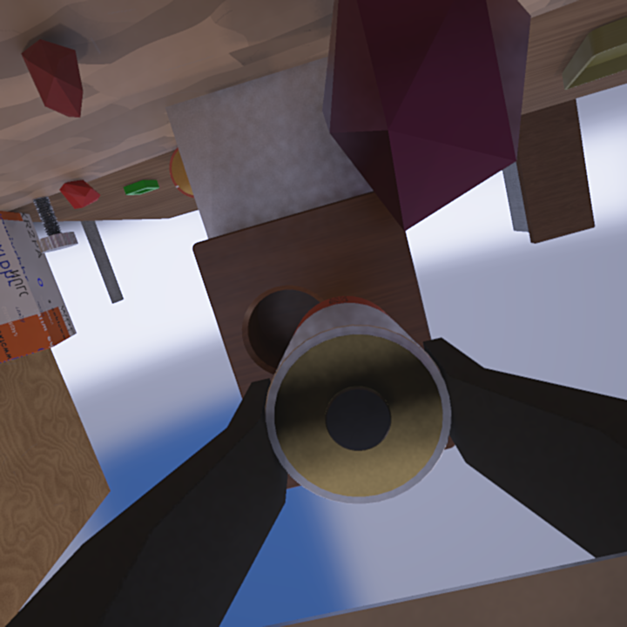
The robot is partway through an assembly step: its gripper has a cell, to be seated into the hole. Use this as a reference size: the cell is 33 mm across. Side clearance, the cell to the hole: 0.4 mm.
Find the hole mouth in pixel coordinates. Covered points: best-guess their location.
[289, 332]
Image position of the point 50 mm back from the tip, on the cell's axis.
[354, 398]
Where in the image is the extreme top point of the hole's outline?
[288, 290]
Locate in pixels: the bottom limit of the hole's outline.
[289, 372]
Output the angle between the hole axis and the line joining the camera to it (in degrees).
15°
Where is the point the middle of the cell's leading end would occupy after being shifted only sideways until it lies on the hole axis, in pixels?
[281, 363]
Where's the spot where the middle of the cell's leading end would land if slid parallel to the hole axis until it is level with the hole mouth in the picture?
[340, 320]
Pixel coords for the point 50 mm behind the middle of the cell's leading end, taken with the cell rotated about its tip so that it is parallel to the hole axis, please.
[361, 419]
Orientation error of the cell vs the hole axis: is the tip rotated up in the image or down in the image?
Down
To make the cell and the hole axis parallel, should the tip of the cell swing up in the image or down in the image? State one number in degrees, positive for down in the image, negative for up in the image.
-5
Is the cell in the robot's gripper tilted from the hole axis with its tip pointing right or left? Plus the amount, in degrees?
Right, 2°
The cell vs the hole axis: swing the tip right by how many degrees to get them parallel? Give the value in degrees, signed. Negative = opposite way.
-2
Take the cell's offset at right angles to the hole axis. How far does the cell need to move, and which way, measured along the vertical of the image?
4.8 mm toward the bottom
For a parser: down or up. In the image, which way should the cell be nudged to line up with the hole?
down
